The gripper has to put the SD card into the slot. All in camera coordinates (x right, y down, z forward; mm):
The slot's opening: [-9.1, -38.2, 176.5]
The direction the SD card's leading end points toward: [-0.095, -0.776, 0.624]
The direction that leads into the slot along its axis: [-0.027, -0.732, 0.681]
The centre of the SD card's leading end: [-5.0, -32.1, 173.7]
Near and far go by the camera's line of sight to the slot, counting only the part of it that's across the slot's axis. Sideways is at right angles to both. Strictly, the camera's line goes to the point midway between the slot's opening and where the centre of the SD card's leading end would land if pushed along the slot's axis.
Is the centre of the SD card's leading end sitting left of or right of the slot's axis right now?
right
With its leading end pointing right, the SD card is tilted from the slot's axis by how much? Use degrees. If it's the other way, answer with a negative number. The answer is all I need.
-4
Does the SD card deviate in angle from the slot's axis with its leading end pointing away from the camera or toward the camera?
toward
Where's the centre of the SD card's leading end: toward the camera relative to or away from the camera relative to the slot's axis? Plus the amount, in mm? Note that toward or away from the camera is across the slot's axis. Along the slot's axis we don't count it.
2 mm away
